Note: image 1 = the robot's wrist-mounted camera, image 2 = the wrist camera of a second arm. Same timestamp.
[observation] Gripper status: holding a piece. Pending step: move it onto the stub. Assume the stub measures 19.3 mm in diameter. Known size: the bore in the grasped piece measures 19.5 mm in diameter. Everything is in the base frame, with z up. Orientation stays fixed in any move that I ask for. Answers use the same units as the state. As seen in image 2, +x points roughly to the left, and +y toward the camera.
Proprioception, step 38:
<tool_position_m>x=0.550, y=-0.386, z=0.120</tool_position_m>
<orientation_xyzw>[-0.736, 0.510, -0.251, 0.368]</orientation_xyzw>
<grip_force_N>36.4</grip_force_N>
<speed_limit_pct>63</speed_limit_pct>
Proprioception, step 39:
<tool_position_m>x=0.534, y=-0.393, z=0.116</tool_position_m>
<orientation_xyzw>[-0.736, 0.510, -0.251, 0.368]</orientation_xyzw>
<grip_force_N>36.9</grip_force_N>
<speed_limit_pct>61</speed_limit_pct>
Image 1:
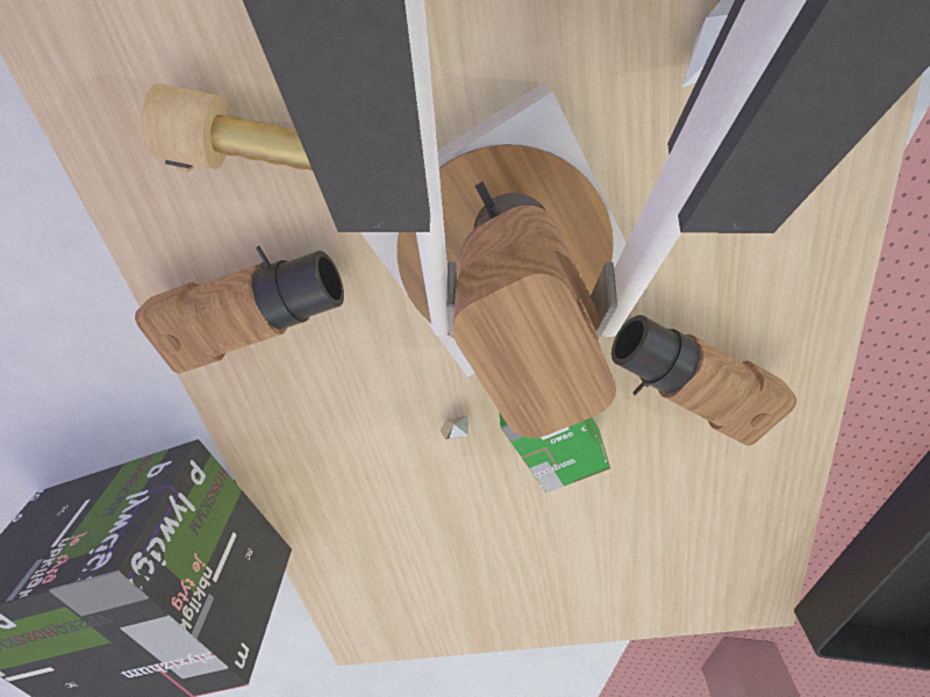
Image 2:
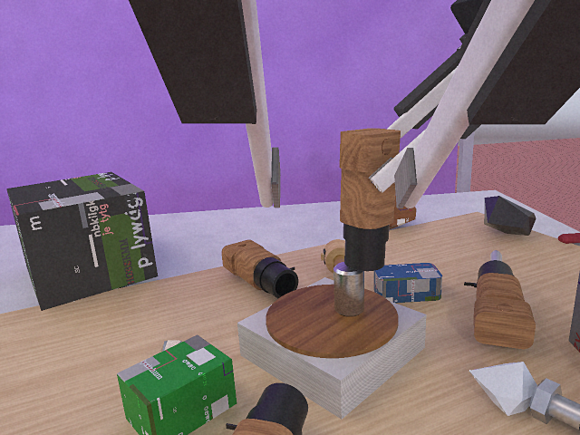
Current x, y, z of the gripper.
x=0.534, y=-0.393, z=0.116
